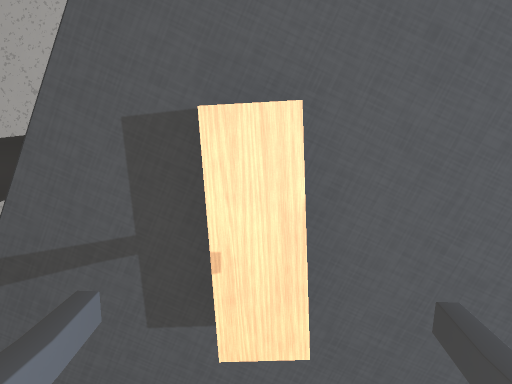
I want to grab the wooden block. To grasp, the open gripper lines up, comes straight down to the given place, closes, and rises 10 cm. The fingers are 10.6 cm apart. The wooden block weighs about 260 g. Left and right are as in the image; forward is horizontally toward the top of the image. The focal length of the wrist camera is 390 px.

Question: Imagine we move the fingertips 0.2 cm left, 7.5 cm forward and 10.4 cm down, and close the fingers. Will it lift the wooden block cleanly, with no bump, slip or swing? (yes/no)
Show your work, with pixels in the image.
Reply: Open fingertips: (167, 84) and (364, 87)
Their height above the table: 3.7 cm
Way in: clear.
Between the pads: nothing. They close 0.2 cm to the side of it.
Answer: no

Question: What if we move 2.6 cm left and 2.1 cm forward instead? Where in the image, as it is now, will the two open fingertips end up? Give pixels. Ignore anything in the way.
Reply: (11, 244) and (352, 254)

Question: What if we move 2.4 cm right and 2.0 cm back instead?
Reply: (177, 362) and (503, 374)

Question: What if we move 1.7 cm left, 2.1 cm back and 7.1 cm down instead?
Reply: (129, 275) and (337, 281)

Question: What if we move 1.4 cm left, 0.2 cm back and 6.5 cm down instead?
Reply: (128, 243) and (347, 249)

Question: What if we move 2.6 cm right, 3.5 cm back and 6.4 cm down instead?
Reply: (212, 307) and (427, 314)

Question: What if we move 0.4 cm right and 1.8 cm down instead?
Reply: (130, 283) and (423, 292)

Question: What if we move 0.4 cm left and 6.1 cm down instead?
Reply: (147, 242) and (371, 248)
